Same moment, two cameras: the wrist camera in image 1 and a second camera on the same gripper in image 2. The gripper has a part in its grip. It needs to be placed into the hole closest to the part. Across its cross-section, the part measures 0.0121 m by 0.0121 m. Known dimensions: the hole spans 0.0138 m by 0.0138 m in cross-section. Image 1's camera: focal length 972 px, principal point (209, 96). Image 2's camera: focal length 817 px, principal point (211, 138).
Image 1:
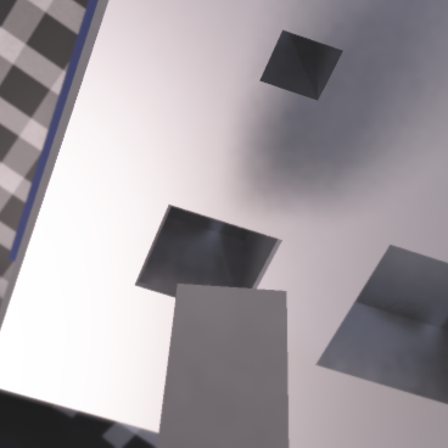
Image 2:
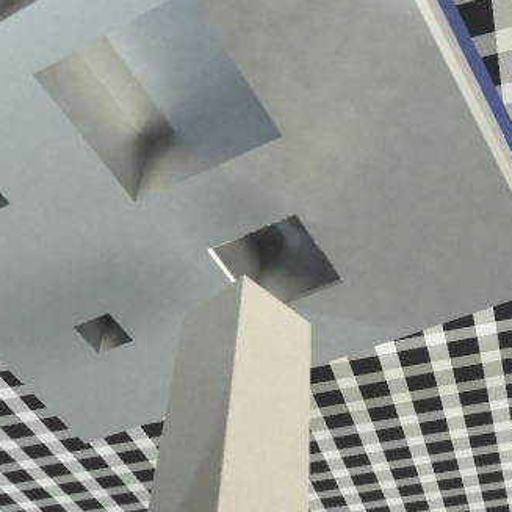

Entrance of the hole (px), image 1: (206, 263)
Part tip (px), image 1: (229, 326)
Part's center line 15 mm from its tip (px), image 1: (223, 434)
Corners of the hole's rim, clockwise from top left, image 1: (171, 207), (278, 241), (239, 314), (138, 284)
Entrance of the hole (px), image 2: (276, 266)
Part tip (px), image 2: (246, 321)
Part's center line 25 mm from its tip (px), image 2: (229, 493)
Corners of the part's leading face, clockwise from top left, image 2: (183, 318), (243, 274), (311, 324), (248, 364)
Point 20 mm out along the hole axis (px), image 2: (274, 374)
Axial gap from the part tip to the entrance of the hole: 1.2 cm
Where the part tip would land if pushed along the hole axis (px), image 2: (249, 260)
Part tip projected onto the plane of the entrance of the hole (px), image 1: (235, 254)
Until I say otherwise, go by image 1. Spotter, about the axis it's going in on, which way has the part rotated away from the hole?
Counterclockwise
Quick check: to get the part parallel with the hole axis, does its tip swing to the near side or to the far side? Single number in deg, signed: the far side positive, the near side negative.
-2
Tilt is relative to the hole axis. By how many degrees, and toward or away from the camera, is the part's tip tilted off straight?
2 degrees, away from the camera.
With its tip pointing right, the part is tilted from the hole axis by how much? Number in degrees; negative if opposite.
-1
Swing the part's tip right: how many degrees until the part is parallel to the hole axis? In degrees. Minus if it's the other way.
1
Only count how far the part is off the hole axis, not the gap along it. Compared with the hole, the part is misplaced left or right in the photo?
Right
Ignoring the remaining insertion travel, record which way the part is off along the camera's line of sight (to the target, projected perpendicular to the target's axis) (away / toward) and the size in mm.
Toward, 2 mm
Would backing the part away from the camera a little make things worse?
No
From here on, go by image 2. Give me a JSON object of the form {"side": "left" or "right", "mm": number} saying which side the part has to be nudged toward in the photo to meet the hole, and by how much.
{"side": "right", "mm": 4}
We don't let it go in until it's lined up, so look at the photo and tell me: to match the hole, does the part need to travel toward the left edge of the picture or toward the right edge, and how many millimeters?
Toward the right edge, 4 mm
